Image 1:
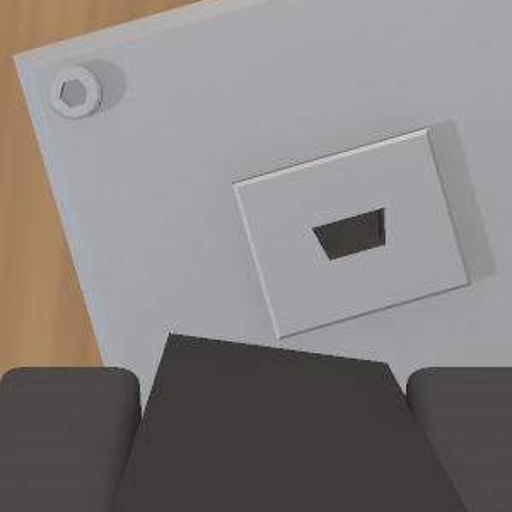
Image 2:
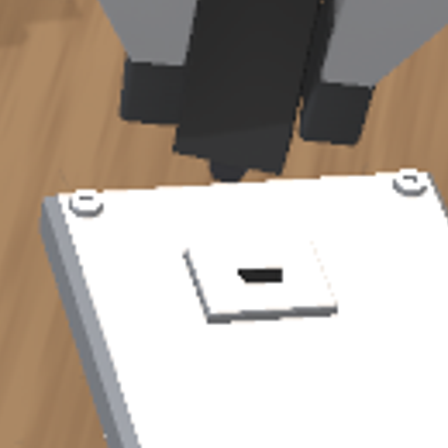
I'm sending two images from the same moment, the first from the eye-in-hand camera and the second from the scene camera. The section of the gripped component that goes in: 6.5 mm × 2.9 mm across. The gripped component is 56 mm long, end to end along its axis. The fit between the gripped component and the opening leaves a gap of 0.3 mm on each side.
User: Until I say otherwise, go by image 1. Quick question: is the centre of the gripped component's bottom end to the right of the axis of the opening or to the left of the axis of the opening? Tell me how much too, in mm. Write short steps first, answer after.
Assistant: Tip at [267, 390], opening at [352, 235]
Gap along the axis ≈ 23.6 mm
Pushed straight in, it lands at [268, 320]
Its miss has a component of 84.6 px to the left
Scale that way ≈ 10.13 px/mm
Offset = 84.6 / 10.13 = 8.4 mm
Answer: 8.4 mm left
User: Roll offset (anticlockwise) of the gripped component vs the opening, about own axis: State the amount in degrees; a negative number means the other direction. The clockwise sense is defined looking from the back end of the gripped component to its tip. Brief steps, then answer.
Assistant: Across its tip, its midline runs from [242, 387] to [293, 394]
Matched to the opening, that would run from [242, 398] to [292, 383]
So it's rolled about 24° clockwise
Answer: -24
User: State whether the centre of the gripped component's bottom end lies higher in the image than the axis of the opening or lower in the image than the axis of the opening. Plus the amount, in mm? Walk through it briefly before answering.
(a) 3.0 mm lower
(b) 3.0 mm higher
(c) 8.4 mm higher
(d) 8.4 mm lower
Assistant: Tip at [267, 390], opening at [352, 235]
Gap along the axis ≈ 23.6 mm
Pushed straight in, it lands at [268, 320]
Its miss has a component of 84.8 px toward the bottom of the picture
Scale that way ≈ 10.06 px/mm
Offset = 84.8 / 10.06 = 8.4 mm
Answer: d
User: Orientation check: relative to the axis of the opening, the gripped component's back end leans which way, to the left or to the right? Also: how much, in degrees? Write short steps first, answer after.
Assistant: Tip at [267, 390]
20 mm back along its center line: [274, 477]
If it were straight, that would be at [267, 489]
The difference has a component of 7.5 px to the right
At about 16.74 px/mm, that's 7.5 / 16.74 = 0.4 mm
Its back end leans asin(0.4 / 20) = 1° that way, so its tip points to the left
Answer: 1 degree right
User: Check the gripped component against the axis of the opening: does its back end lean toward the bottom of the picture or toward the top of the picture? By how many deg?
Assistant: 2 degrees up
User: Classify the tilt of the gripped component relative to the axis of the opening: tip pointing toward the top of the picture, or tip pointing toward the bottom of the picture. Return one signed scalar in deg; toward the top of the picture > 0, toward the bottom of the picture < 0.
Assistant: -2
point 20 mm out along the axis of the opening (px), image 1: [371, 273]
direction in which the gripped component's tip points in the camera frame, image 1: [-0.03, 0.00, 1.00]
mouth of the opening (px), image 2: [261, 275]
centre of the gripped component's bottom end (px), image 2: [225, 179]
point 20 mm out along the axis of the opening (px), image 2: [281, 170]
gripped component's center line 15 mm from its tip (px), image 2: [242, 92]
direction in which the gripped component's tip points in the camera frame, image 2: [-0.07, 0.69, 0.72]
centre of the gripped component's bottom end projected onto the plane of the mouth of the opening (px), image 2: [203, 305]
